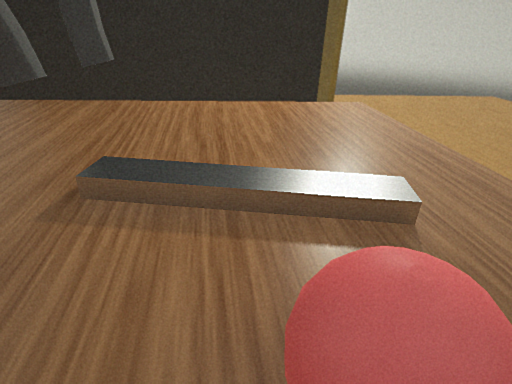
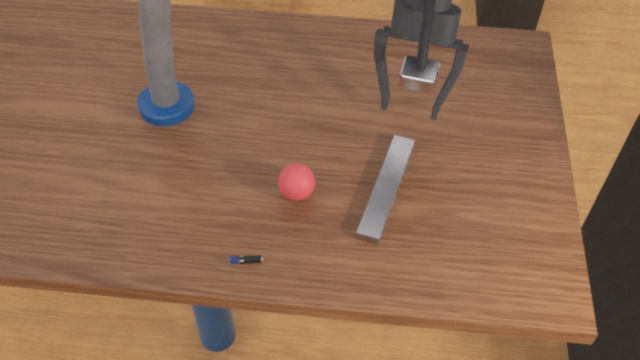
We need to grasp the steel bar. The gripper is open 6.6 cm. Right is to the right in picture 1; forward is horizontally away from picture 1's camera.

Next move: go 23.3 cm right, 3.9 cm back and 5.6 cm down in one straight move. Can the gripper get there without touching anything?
Yes
